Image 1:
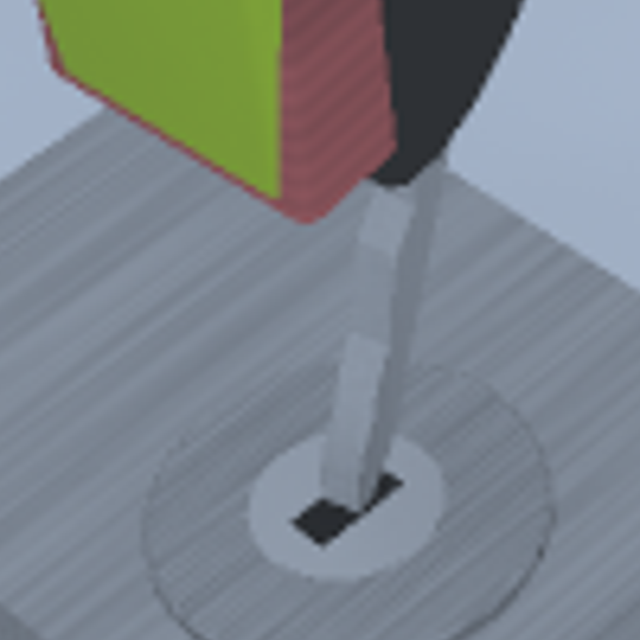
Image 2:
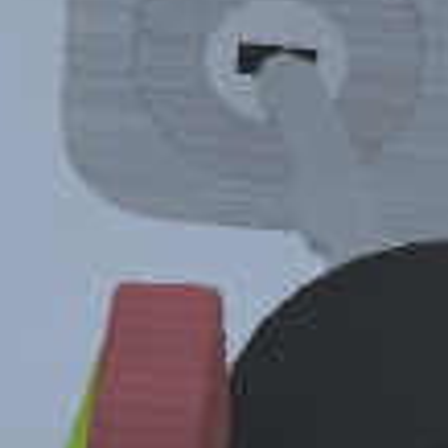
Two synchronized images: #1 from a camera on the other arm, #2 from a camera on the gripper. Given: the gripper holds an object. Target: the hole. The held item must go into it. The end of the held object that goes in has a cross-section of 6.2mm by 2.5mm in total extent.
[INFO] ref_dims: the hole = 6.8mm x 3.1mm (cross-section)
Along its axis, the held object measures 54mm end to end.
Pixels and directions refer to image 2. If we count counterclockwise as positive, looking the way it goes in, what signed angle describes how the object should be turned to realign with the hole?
-23°

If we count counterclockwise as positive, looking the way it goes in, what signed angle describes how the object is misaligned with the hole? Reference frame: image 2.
23°

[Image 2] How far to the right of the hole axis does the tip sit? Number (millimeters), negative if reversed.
0

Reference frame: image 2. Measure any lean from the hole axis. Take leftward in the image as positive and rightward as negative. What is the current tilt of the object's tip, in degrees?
17°

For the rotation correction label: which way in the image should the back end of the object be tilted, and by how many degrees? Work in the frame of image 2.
Left, 17°

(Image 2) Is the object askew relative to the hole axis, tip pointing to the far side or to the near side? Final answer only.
near side

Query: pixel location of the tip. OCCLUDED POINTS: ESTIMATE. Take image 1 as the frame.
[347, 497]

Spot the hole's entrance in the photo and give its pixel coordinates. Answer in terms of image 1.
[346, 503]

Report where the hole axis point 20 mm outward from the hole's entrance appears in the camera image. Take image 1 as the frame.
[293, 273]

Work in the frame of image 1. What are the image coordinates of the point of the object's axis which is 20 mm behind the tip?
[395, 239]

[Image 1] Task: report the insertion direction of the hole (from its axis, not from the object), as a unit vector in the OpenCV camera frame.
[0.05, 0.64, 0.77]

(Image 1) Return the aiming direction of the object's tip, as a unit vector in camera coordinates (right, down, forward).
[-0.22, 0.72, 0.65]

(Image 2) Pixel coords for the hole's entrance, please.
[276, 61]

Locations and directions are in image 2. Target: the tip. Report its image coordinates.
[277, 66]

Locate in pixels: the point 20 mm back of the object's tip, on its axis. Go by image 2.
[336, 215]

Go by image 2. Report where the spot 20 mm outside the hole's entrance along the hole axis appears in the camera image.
[264, 187]

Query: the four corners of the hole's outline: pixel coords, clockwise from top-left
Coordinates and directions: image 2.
[238, 41], [318, 49], [314, 81], [235, 73]

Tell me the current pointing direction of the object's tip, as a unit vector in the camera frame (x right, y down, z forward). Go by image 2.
[-0.30, -0.55, 0.78]

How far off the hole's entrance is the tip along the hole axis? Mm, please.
1 mm

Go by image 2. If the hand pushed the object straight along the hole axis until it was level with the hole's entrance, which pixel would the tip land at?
[277, 62]

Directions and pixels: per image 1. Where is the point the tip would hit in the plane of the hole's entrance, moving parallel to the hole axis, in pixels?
[349, 503]
